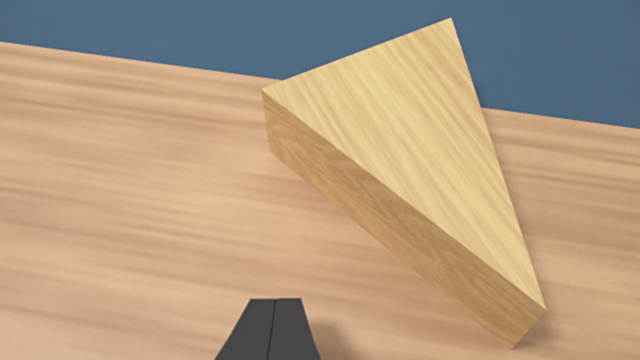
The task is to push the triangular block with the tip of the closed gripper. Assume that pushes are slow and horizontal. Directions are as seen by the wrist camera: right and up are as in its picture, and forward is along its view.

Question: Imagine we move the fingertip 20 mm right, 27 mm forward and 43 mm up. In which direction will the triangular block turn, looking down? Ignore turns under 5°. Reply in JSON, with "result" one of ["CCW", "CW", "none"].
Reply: {"result": "CW"}
